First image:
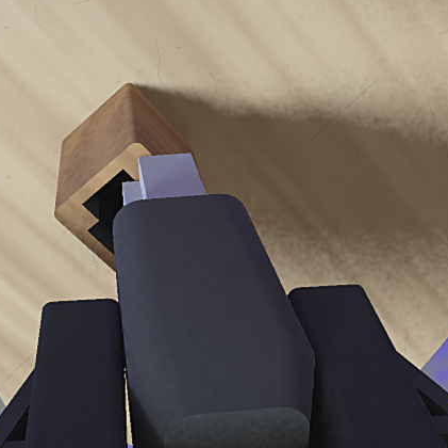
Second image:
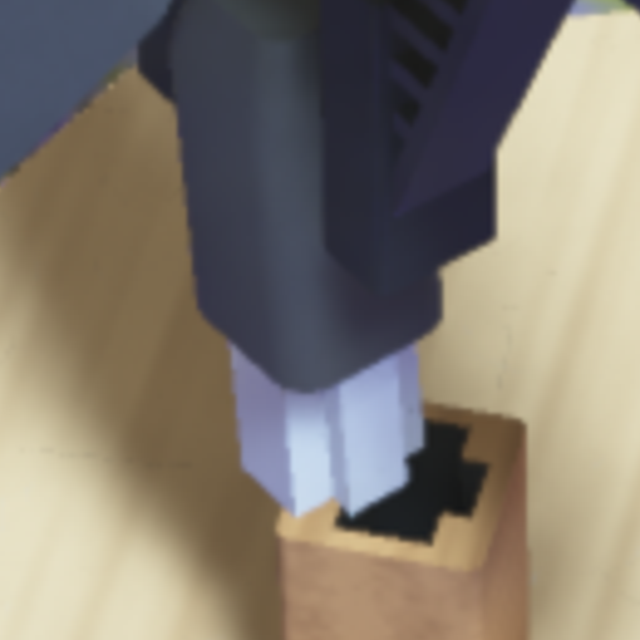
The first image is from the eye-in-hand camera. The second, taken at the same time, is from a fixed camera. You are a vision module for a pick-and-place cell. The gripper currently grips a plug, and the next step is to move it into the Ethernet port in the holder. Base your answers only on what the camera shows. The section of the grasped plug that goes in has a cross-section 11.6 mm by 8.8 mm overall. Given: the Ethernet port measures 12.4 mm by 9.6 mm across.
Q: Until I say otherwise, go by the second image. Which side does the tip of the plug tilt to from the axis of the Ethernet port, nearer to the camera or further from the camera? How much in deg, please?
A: 1 degree nearer

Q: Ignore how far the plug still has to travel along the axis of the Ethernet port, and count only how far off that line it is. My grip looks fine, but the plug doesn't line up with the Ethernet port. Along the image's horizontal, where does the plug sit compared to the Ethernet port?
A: To the left of it.

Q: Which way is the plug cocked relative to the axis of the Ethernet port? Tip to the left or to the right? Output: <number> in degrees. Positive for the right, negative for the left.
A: 2

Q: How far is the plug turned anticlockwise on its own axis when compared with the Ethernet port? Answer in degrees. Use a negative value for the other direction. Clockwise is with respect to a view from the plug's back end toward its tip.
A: -39

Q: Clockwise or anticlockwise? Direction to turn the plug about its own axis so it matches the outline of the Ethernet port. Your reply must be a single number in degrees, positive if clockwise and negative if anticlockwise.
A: -39

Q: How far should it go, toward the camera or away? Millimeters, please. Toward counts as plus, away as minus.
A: +1.7 mm

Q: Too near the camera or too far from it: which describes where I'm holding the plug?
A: Too far from it.

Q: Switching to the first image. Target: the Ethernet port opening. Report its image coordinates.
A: (134, 217)

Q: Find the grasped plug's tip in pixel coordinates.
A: (165, 196)

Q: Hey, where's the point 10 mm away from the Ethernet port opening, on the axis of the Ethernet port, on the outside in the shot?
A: (137, 256)

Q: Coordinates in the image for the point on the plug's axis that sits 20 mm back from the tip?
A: (186, 276)

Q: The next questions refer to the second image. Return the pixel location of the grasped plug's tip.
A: (333, 458)

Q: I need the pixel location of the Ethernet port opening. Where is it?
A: (402, 477)

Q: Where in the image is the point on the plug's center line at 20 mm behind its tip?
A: (315, 260)

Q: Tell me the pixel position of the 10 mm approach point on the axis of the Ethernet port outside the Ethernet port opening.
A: (399, 380)

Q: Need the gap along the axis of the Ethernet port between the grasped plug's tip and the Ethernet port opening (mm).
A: 0.4

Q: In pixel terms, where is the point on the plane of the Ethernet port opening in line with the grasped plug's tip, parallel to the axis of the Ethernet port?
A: (333, 462)

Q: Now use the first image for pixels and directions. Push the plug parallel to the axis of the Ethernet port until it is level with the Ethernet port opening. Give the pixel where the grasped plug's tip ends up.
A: (165, 194)

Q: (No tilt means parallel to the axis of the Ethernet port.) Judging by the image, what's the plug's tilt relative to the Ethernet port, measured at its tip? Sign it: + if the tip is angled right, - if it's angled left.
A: -2°

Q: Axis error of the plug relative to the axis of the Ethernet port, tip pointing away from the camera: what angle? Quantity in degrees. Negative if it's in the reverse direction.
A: 1

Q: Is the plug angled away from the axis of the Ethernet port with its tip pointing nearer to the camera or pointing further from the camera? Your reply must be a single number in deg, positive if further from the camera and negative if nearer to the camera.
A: 1
